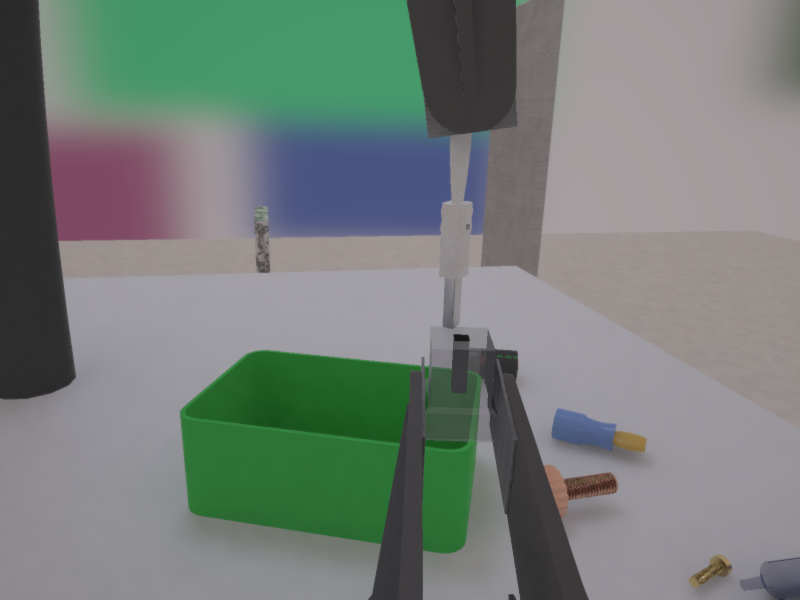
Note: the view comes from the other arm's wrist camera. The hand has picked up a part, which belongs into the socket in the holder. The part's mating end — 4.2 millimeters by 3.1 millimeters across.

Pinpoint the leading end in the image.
(450, 325)
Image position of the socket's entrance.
(461, 337)
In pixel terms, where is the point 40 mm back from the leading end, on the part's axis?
(459, 169)
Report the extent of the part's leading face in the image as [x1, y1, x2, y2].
[441, 321, 460, 329]
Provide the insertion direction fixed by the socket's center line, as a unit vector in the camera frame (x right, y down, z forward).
[-0.02, 0.96, 0.29]
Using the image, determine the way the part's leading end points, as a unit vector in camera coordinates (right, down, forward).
[-0.02, 0.94, 0.34]
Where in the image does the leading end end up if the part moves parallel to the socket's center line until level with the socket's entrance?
(450, 326)
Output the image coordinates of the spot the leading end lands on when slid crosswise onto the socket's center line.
(461, 336)
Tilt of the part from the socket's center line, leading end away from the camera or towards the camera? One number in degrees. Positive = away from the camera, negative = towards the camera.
3
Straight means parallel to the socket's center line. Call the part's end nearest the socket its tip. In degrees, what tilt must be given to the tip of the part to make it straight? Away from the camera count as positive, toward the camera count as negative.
-3°
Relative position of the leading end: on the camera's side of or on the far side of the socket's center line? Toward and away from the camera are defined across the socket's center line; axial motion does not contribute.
Far side
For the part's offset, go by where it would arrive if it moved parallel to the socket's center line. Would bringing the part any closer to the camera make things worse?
No
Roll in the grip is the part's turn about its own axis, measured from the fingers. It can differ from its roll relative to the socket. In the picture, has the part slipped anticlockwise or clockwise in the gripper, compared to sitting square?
clockwise
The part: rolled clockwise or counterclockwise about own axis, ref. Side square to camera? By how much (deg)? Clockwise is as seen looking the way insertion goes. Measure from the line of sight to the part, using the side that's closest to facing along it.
Hard to tell from this view: probably between 52 deg clockwise and 23 deg clockwise. A closer look or another angle would help.
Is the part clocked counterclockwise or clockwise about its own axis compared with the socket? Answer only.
Clockwise
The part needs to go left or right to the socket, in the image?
Right
